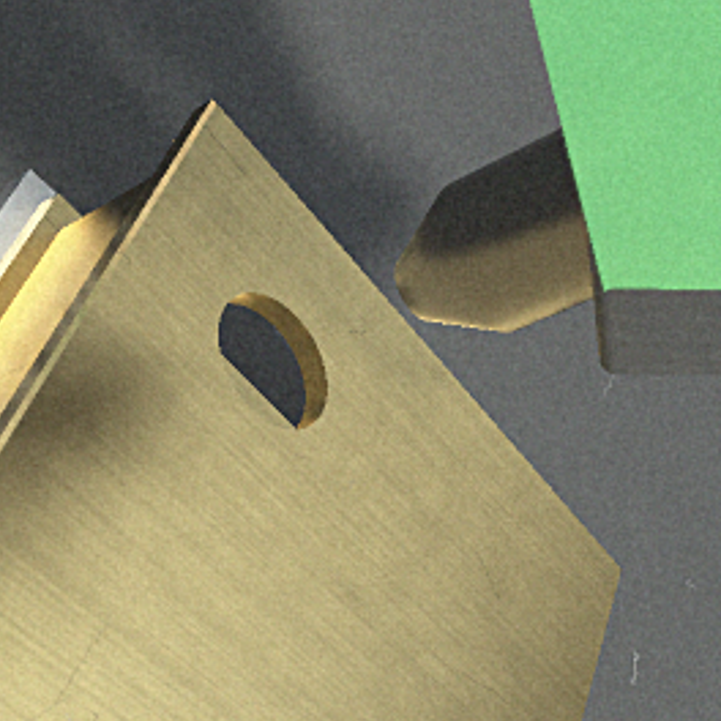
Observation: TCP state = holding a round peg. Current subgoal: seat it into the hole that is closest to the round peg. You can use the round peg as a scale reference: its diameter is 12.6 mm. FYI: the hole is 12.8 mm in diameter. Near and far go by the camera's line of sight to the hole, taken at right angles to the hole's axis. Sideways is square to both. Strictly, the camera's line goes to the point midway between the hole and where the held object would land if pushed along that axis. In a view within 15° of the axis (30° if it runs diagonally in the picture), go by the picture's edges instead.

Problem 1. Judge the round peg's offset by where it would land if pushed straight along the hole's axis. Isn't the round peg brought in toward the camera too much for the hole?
No

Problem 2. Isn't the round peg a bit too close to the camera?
No

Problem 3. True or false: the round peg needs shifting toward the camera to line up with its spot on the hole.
True
